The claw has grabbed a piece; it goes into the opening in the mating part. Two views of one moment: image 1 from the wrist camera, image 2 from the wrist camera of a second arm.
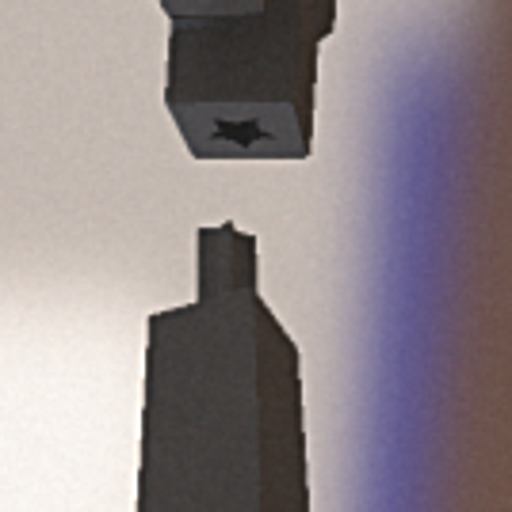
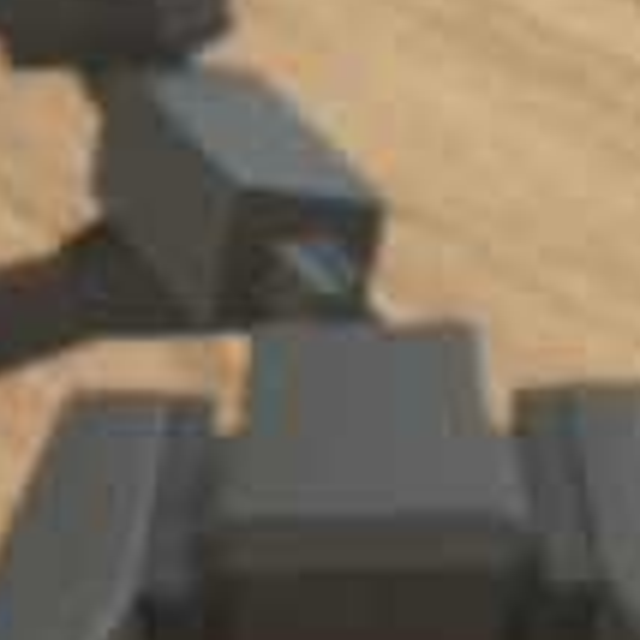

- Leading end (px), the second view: [345, 318]
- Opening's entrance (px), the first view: [240, 132]
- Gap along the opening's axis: 11.0 mm
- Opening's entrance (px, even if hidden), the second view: [364, 415]
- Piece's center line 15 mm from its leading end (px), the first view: [225, 370]
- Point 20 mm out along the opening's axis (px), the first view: [226, 332]
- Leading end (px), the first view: [224, 238]
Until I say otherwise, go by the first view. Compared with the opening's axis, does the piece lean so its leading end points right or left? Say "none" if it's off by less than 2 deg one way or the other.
Left
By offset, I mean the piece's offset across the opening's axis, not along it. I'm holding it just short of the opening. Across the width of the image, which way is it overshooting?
To the left.
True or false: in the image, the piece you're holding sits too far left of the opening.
True
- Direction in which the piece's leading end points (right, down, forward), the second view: [0.31, 0.38, -0.87]
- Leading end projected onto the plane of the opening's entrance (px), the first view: [232, 127]
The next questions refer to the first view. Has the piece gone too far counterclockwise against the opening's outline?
Yes
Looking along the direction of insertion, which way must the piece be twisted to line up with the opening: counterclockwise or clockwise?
clockwise
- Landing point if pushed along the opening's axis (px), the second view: [346, 407]
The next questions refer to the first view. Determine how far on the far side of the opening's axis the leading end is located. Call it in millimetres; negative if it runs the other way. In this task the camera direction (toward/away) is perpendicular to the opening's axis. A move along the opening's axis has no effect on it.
-0.9
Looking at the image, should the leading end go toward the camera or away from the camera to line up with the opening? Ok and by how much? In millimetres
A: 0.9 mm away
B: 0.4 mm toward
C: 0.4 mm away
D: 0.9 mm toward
A
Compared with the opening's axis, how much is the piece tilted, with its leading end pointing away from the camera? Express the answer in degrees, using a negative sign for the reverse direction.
19
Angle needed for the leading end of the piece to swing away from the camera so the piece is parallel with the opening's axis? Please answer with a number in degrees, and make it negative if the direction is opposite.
-19
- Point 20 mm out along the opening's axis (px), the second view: [361, 263]
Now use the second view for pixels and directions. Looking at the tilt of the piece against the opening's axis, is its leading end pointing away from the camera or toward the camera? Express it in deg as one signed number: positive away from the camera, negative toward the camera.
-8
